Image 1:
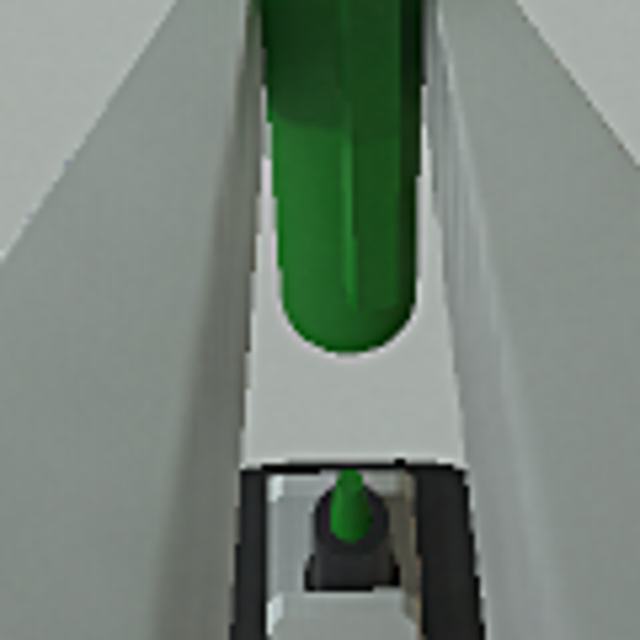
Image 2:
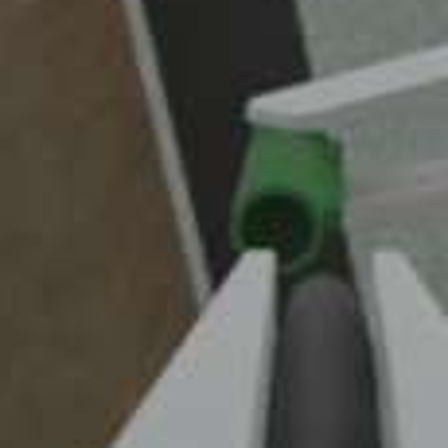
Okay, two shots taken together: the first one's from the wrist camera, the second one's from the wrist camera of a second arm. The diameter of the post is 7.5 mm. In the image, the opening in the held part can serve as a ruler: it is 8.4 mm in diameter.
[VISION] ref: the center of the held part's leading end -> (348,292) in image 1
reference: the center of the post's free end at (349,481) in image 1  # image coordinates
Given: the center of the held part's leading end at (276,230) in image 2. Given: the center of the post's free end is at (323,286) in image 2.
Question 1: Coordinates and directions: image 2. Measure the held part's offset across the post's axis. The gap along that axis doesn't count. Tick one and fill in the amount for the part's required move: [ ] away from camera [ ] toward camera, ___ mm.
Toward camera, 0.6 mm
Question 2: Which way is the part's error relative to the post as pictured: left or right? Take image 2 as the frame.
Left
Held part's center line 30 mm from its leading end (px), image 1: (343,85)
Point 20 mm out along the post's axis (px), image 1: (346,375)
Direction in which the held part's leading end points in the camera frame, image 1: [0.02, 0.64, 0.77]
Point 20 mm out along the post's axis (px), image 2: (323,235)
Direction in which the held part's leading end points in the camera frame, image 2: [-0.01, 0.17, -0.99]
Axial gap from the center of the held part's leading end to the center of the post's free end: 0.0234 m
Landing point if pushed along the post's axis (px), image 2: (270,289)
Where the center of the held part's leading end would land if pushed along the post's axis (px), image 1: (351,422)
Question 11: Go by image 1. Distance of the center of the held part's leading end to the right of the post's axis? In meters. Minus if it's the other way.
0.0003
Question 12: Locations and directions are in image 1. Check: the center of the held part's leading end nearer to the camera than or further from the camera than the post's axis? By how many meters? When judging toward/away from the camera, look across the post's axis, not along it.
Further, 0.0052 m
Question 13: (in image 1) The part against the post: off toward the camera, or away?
away
